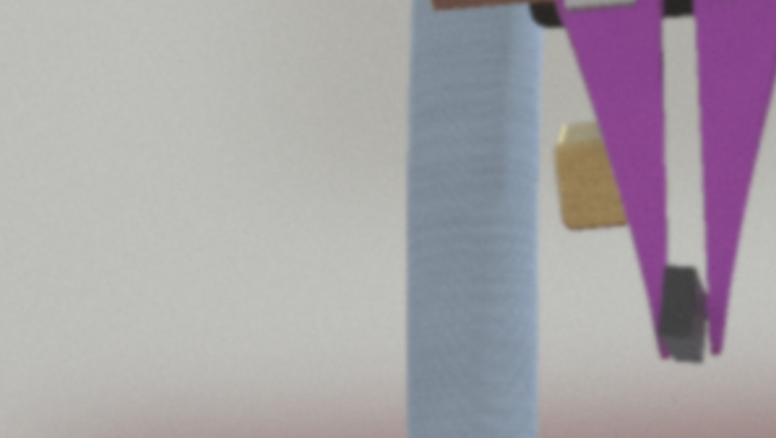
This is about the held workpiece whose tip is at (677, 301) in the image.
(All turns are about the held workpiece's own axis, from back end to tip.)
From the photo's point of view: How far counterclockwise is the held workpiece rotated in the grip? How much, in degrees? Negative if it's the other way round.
-9.0
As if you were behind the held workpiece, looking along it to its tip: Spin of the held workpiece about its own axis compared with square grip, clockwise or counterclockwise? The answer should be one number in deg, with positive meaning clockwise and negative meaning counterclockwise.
-9.0
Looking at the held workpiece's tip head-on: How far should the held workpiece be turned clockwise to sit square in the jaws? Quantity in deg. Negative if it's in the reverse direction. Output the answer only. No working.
-9.0
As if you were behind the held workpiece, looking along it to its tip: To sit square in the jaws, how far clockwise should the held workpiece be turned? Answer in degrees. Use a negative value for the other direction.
9.0
